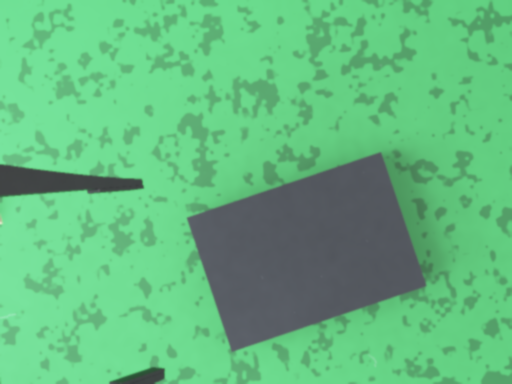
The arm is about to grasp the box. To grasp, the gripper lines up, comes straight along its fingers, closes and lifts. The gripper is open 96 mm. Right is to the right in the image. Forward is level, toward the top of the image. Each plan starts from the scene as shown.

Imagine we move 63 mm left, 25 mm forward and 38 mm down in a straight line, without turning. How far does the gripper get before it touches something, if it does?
All the way

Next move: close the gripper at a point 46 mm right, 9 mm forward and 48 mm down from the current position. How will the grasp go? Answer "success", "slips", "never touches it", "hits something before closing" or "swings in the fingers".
hits something before closing

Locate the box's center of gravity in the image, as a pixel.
(305, 250)

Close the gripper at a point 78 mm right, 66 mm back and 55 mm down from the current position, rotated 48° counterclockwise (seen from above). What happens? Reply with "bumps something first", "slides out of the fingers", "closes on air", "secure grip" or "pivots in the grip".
bumps something first

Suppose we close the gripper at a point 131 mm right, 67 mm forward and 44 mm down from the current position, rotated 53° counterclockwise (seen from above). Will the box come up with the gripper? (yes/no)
no

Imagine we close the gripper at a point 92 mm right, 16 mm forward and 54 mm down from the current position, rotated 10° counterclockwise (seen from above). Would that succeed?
Yes.

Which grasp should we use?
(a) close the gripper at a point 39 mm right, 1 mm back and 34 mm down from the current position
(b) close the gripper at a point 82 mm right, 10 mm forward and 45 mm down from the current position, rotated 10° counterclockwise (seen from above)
(b)

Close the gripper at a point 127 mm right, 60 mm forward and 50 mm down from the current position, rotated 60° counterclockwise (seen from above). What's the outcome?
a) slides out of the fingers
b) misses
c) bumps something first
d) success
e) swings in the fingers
a

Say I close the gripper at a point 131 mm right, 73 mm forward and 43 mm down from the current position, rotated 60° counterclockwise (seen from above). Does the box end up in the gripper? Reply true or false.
false

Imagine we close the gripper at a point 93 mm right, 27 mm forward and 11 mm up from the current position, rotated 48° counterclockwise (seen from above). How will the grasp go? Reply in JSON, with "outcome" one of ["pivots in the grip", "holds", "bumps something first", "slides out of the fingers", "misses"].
{"outcome": "misses"}

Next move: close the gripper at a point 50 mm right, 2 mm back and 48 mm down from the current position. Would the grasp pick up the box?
Yes.

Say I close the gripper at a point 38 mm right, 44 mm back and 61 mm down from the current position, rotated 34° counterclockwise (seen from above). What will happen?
A finger hits the table on the way in.

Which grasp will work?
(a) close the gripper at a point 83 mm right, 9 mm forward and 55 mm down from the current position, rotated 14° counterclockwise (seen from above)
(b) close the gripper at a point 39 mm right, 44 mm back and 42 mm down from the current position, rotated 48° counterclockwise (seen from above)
(a)
